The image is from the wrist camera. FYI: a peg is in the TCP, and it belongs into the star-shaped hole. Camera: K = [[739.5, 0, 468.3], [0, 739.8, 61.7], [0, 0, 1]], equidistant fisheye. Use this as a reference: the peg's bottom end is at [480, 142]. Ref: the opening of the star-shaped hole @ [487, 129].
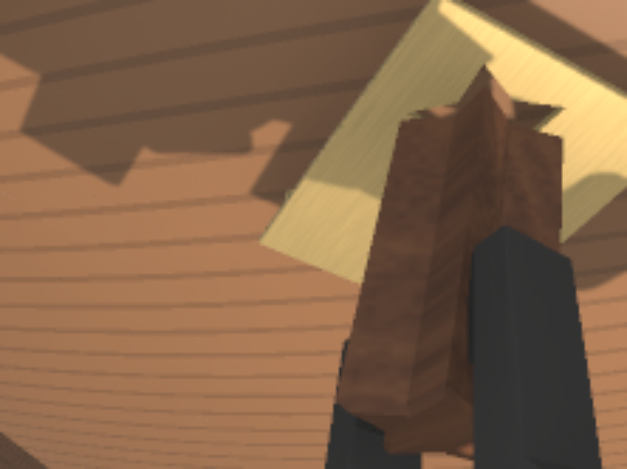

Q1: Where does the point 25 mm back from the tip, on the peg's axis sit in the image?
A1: [468, 236]
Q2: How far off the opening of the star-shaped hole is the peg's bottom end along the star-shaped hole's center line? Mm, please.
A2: 4.7 mm
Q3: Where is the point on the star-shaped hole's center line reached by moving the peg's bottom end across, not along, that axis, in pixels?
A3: [487, 144]
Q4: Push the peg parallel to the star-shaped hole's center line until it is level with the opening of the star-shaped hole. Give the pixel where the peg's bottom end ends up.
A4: [480, 128]
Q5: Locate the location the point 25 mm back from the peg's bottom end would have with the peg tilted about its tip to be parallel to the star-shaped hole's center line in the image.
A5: [481, 233]
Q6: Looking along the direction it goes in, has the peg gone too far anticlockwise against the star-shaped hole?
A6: No
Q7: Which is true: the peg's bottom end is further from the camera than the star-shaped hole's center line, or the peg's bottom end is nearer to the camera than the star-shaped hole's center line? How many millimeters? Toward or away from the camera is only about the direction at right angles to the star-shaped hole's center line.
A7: 0.4 mm nearer
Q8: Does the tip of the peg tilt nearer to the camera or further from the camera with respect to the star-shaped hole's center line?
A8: nearer
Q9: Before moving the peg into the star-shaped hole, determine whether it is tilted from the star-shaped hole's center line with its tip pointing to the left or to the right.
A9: right
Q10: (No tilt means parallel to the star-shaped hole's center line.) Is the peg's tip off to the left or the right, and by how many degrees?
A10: The right, 5.6°
